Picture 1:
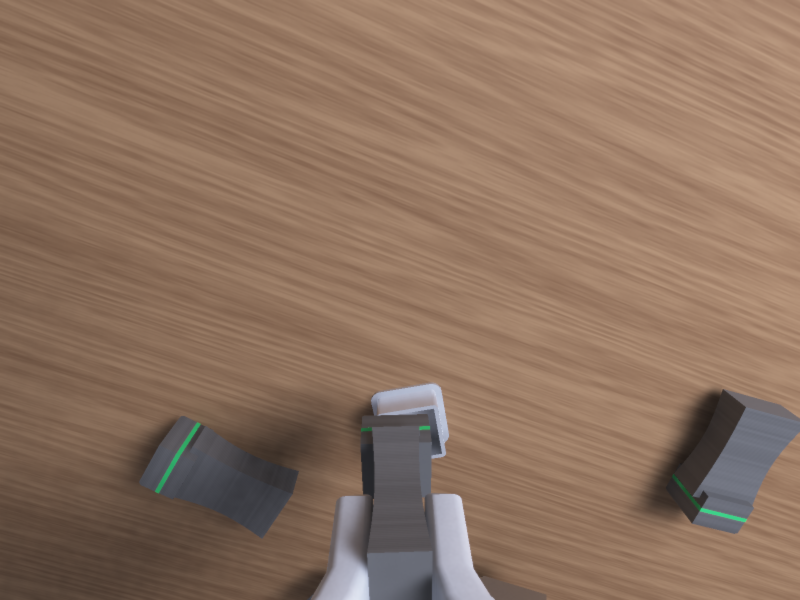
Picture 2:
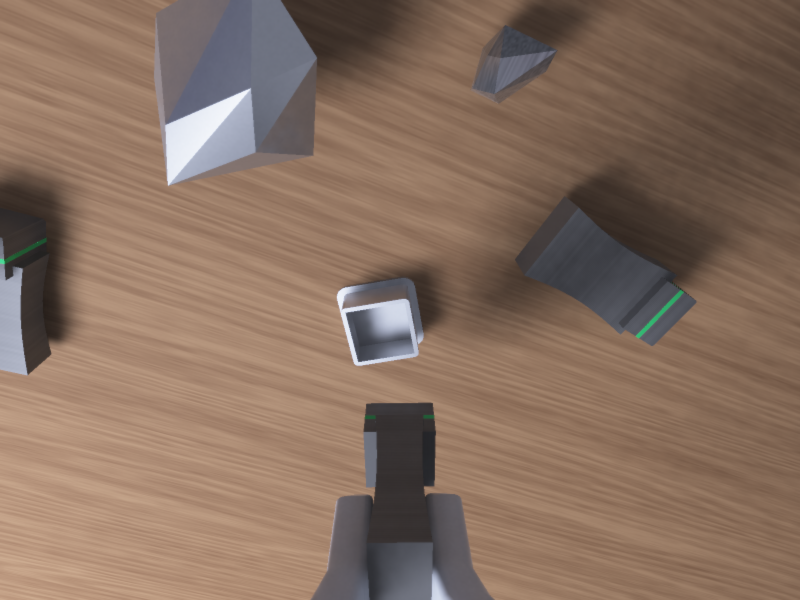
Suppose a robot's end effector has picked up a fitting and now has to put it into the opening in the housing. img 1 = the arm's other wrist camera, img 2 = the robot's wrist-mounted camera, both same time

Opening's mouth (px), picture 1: (411, 435)
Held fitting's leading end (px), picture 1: (395, 440)
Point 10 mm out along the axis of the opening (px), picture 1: (412, 456)
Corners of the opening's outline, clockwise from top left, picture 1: (380, 417), (434, 408), (442, 453), (390, 462)
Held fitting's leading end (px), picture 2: (399, 428)
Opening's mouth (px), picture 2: (380, 333)
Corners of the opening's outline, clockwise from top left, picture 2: (345, 312), (404, 302), (414, 353), (358, 362)
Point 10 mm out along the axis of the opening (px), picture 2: (379, 352)
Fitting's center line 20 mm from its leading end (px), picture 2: (400, 487)
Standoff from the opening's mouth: 23 mm
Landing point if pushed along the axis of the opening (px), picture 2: (398, 375)
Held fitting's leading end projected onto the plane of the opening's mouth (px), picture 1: (395, 394)
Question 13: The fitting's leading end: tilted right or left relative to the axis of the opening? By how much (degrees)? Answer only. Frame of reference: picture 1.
1 degree left
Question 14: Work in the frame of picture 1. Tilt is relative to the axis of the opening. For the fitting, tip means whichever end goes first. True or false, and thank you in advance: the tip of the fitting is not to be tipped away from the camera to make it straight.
False
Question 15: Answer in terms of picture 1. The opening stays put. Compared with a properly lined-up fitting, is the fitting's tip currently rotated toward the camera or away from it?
The tip is rotated 3° toward the camera.
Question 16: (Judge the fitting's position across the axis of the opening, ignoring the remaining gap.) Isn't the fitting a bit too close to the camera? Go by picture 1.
Yes
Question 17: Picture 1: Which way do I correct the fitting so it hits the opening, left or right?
right
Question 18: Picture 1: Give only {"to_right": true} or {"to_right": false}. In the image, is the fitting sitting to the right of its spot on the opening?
{"to_right": false}
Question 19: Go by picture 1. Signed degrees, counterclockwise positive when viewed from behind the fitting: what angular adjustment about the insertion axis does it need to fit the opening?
+9
